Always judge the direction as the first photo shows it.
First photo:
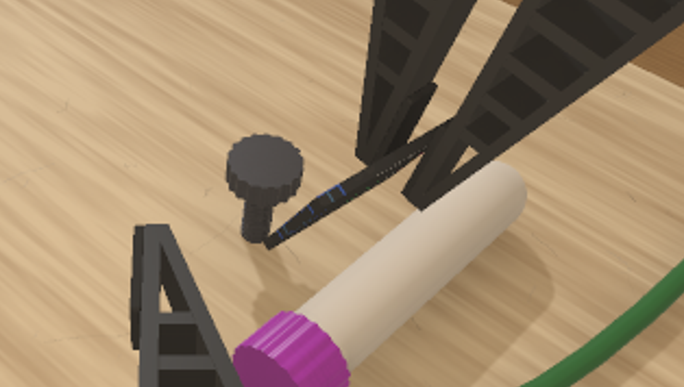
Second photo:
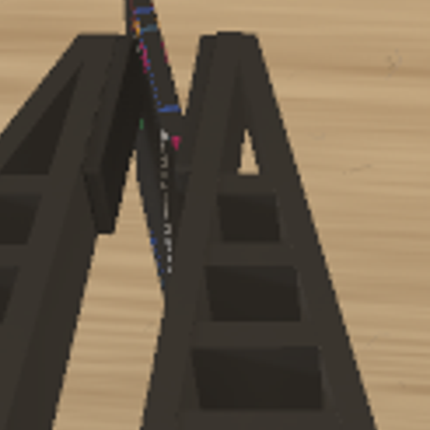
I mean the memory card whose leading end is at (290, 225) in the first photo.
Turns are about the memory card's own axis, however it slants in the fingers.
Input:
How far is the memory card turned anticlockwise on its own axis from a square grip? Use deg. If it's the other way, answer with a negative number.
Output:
-17.5

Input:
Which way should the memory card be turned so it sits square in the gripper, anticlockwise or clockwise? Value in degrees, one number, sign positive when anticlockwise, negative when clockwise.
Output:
17.5

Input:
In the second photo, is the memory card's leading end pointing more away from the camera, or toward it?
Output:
Away
